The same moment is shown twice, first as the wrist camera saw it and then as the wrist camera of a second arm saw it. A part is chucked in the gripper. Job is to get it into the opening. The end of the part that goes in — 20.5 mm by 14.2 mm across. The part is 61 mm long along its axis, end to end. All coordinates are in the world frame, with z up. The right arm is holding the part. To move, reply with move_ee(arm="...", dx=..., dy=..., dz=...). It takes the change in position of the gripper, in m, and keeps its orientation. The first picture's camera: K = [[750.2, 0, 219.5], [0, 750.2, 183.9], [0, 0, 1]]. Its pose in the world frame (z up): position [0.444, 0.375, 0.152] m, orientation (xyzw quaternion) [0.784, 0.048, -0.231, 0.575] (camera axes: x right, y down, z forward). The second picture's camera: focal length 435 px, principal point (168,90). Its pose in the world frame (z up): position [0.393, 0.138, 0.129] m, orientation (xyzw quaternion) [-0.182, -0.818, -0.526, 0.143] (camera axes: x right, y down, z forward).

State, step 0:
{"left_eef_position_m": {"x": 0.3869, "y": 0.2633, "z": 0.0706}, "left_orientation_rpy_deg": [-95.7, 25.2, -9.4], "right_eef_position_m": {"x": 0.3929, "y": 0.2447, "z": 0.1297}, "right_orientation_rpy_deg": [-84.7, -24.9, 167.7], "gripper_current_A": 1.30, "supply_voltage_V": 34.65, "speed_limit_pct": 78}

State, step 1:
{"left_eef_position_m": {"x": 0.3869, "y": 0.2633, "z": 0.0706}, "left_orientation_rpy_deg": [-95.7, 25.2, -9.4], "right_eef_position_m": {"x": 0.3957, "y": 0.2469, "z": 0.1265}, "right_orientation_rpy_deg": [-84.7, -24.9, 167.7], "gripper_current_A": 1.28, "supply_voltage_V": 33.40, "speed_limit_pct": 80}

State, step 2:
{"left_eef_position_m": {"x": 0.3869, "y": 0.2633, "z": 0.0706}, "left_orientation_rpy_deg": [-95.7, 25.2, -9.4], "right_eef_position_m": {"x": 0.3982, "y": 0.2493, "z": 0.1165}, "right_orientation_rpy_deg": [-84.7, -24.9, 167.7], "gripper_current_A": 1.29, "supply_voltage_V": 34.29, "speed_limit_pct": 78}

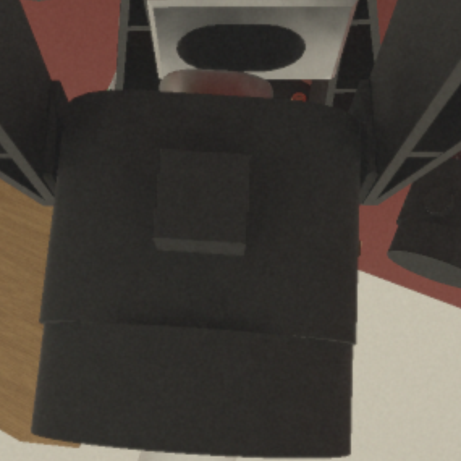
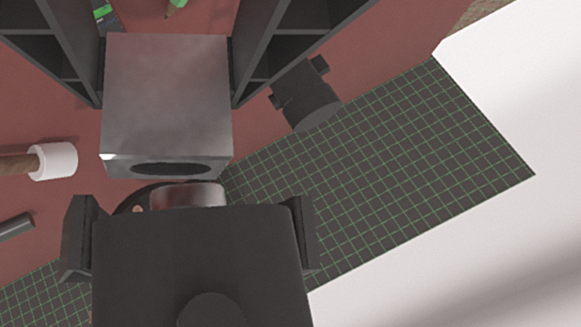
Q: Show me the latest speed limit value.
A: 78%
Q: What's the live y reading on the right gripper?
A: 0.2493 m
